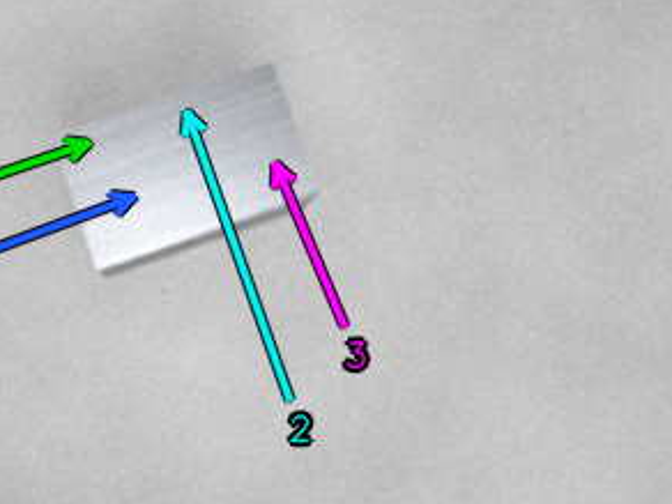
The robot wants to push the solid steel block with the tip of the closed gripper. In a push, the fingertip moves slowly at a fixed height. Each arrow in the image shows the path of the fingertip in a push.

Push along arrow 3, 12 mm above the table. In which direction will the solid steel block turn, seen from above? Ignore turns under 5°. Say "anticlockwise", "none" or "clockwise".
anticlockwise
